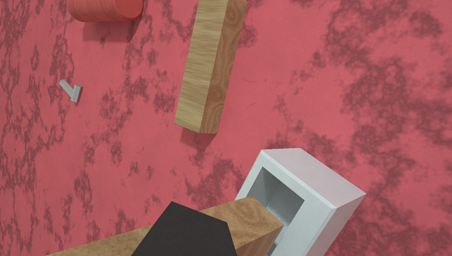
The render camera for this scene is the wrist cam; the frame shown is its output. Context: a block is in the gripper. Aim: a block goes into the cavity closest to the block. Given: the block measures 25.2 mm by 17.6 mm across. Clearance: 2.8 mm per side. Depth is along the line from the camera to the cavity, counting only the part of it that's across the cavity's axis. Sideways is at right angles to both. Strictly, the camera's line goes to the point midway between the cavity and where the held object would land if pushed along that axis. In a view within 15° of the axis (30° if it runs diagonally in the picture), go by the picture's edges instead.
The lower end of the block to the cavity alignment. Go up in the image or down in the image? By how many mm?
up, 6.6 mm

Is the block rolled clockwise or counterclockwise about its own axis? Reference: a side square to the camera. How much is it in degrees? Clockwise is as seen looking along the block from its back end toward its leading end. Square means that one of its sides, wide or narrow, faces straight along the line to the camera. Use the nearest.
counterclockwise, 28°

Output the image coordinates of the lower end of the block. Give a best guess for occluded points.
[254, 233]

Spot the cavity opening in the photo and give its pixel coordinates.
[266, 211]

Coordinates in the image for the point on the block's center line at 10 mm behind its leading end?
[240, 239]

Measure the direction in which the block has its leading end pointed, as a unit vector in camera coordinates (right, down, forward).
[0.63, 0.01, 0.77]

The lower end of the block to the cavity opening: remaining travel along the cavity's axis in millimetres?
8.5 mm

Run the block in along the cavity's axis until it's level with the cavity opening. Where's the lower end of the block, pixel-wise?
[265, 228]

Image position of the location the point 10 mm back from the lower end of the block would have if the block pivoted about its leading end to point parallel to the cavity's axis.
[240, 239]

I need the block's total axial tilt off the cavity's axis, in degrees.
1°
